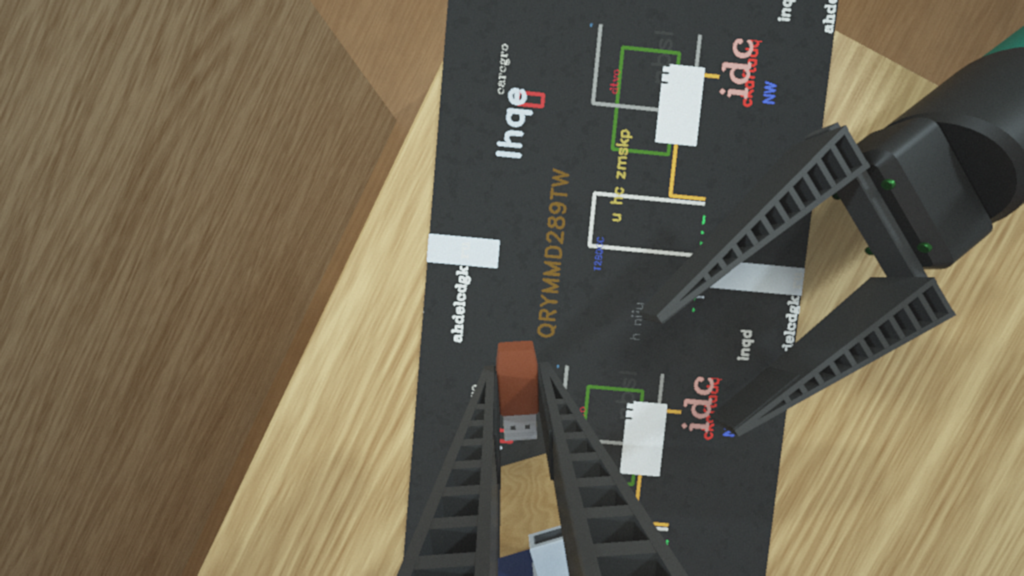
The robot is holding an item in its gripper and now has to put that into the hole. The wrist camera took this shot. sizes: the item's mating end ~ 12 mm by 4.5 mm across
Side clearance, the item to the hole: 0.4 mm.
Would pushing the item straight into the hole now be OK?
No. Swing the item's back end 11.3 degrees left and 16.3 degrees away from the camera, pivoting on its leading end. Then push it straight in.
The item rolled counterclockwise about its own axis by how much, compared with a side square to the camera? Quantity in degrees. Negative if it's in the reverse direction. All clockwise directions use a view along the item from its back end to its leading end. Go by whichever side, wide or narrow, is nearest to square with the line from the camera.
1.1
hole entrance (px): (549, 535)
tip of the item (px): (520, 436)
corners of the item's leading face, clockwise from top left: (504, 433), (536, 431), (537, 439), (504, 441)
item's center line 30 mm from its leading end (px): (516, 365)
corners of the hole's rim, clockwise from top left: (533, 535), (564, 526), (566, 535), (534, 545)
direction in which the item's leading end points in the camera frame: [0.05, 0.95, 0.31]
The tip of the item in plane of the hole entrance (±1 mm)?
no
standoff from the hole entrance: 40 mm
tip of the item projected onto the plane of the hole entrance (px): (550, 535)
